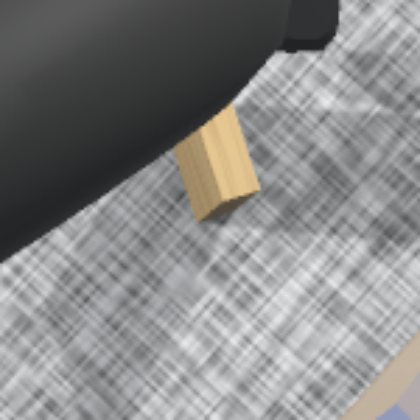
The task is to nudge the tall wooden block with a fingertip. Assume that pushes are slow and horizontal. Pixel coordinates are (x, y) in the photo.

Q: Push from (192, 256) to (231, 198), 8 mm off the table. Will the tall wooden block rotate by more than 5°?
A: Yes.

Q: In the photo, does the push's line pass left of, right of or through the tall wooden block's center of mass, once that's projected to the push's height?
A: Right of it

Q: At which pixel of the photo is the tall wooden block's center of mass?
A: (209, 149)

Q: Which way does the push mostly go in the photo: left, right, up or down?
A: up
